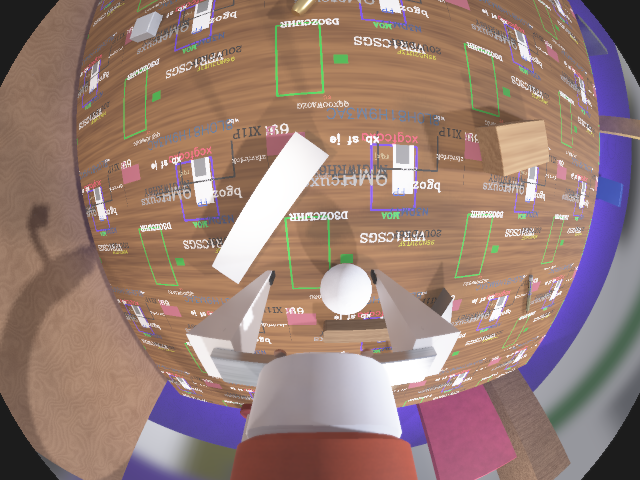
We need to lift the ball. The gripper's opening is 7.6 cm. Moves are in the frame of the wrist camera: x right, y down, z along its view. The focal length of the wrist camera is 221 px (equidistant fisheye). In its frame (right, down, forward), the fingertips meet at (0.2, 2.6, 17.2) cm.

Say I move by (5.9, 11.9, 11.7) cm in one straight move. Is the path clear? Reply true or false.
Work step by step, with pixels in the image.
Path of the gripper's tip: (322, 273) to (362, 341)
Height above the table: 7.5 cm to 1.0 cm
After 14.9 cm, a finger hits the hammer at (330, 335).
Answer: false
